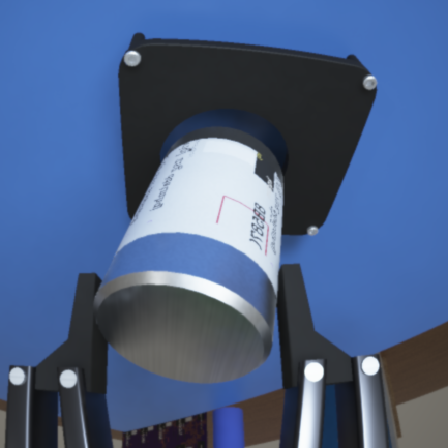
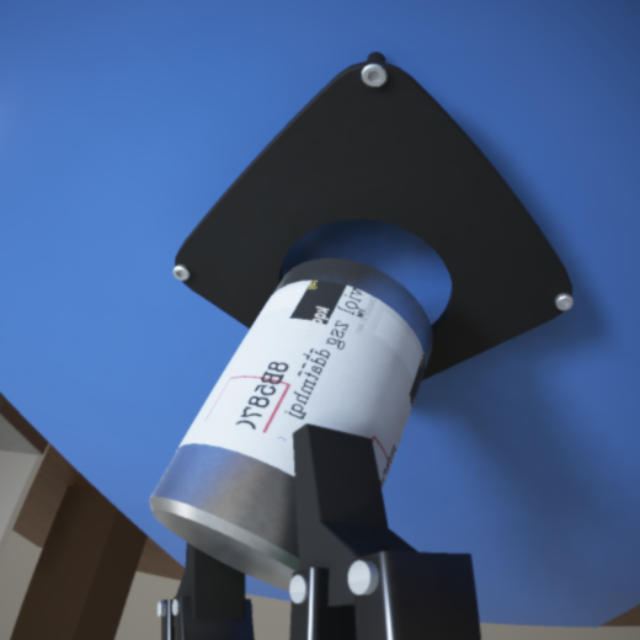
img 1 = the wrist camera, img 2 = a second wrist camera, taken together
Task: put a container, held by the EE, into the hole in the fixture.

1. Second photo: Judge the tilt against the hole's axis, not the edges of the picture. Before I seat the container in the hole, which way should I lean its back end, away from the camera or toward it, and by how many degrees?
Toward the camera, by 6 degrees.
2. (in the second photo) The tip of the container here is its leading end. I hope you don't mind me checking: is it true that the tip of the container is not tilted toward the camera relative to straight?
No
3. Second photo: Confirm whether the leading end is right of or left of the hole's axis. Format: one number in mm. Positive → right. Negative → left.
-2.1
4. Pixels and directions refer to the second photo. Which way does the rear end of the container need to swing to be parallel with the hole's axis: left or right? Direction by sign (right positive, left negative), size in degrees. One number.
13
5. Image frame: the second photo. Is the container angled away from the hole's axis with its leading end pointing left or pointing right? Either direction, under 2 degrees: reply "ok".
right
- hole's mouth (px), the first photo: [224, 164]
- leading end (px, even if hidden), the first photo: [222, 179]
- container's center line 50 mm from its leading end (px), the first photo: [198, 268]
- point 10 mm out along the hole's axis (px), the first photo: [226, 179]
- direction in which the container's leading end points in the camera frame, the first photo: [0.21, -0.69, 0.69]
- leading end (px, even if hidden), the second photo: [354, 319]
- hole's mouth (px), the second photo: [364, 294]
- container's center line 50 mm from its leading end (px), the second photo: [286, 460]
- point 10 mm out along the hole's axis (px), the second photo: [362, 315]
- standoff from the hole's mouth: 11.5 mm
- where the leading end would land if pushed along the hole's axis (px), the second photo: [358, 295]
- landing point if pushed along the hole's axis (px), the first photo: [220, 161]
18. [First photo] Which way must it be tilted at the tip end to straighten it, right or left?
left
